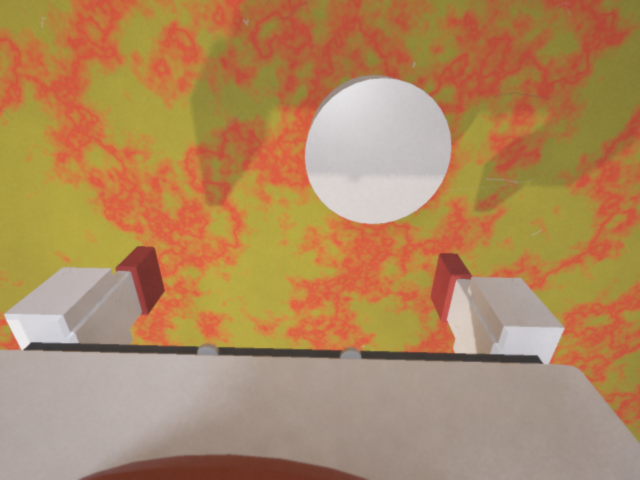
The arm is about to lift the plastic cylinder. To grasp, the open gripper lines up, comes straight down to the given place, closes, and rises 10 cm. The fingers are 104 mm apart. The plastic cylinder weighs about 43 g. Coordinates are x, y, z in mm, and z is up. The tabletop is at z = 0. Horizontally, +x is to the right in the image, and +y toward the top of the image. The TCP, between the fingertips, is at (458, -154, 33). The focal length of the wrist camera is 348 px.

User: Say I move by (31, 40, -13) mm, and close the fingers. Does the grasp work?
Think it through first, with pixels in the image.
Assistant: Open fingertips: (237, 157) and (527, 162)
Their height above the table: 20 mm
Way in: clear.
The fingers overlap it by 4 mm from their tips.
Width at the pads: 49 mm
Once gripped, the pads press on it head-on.
Weight: about 43 g
Center of mass: (373, 149), 2 mm horizontally from the middle of where it's gripped
The pads can hold that.
Answer: Yes

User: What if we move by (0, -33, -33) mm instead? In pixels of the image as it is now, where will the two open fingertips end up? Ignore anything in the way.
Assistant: (202, 289) and (406, 294)

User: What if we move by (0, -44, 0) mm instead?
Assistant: (181, 354) and (418, 360)

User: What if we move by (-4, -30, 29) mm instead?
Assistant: (132, 387) and (431, 395)

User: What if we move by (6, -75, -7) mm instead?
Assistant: (211, 390) and (420, 396)
